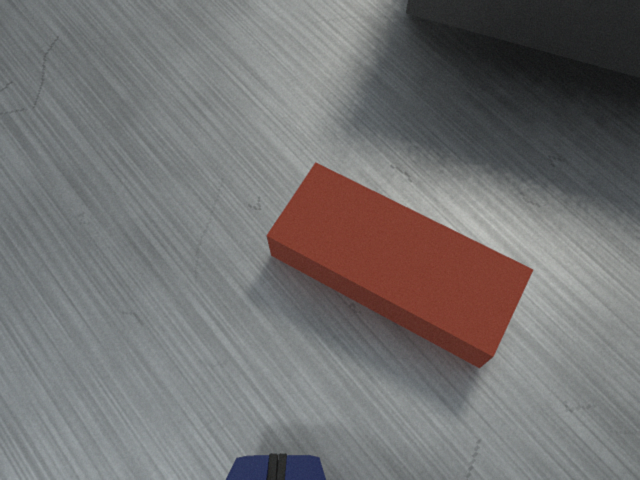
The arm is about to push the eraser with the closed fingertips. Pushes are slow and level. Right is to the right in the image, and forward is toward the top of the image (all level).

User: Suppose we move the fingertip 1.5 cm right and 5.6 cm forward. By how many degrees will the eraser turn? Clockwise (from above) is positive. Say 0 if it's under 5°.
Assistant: 31
